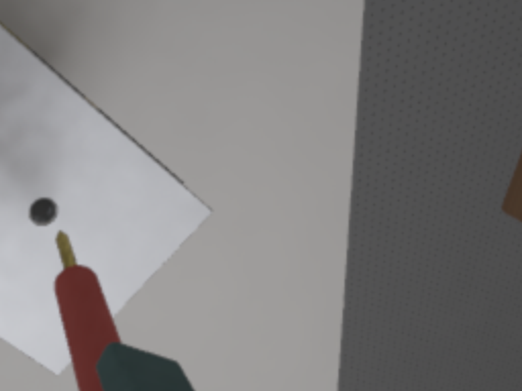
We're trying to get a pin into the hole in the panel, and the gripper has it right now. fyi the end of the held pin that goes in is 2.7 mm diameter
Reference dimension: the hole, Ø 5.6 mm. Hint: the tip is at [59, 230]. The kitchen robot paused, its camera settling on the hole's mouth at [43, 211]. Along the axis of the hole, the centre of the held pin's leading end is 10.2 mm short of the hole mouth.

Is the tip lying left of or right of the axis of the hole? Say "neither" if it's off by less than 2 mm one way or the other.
neither
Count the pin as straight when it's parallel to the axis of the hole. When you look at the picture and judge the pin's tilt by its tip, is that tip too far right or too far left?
The tip is too far right.
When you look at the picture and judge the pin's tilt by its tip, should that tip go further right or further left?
The tip should go further left.
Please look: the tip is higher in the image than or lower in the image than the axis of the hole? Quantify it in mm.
0 mm
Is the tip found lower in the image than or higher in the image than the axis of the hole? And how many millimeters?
0 mm
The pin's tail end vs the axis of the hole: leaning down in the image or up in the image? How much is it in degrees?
down, 2°
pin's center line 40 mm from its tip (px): [90, 333]
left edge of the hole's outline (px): [30, 212]
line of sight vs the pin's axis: 25°
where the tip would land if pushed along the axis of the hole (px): [48, 213]
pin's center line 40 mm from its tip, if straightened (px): [120, 324]
